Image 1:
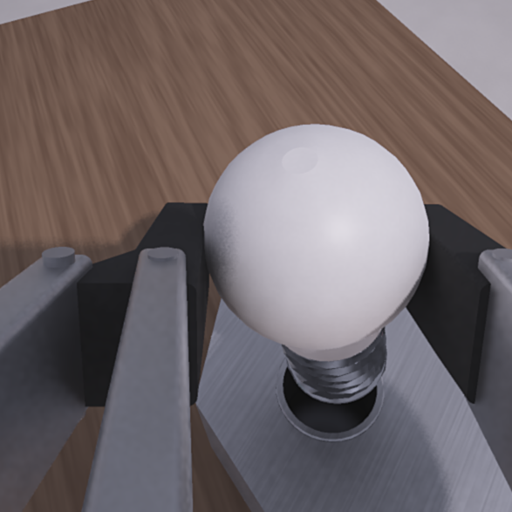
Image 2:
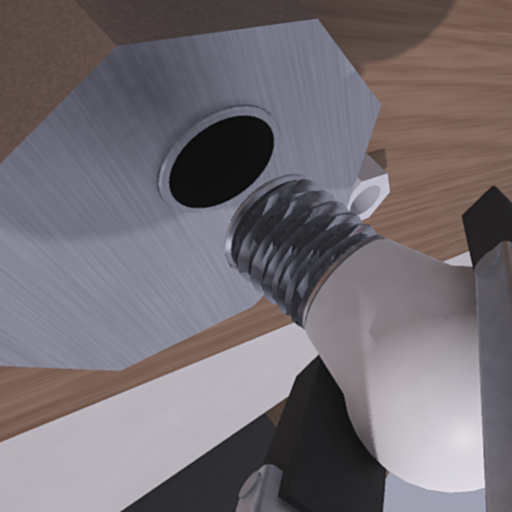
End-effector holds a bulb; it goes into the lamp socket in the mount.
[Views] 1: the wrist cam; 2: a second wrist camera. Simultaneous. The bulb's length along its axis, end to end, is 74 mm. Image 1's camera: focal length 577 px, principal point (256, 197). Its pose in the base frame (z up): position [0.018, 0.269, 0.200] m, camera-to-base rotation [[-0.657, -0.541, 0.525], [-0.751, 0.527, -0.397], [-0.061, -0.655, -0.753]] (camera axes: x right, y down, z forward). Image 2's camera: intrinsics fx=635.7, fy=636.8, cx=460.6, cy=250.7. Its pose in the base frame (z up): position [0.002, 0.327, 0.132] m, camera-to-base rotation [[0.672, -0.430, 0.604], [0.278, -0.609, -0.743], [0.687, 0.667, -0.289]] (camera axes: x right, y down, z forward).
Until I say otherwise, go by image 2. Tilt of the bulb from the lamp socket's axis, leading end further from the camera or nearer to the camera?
further
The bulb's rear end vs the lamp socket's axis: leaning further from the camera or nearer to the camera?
nearer
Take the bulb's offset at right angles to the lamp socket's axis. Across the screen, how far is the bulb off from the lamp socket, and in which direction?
1.2 mm to the left
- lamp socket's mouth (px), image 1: (329, 385)
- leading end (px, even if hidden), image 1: (336, 356)
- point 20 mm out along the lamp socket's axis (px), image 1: (332, 353)
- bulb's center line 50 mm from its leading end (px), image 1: (315, 245)
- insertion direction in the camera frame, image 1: [0.06, 0.66, 0.75]
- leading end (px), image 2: (270, 220)
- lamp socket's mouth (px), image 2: (224, 163)
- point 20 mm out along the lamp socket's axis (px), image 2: (277, 221)
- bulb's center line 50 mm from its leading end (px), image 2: (441, 364)
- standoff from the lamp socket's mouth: 18.7 mm
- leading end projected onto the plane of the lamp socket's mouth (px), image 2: (220, 167)
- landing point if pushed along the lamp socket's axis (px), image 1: (333, 386)
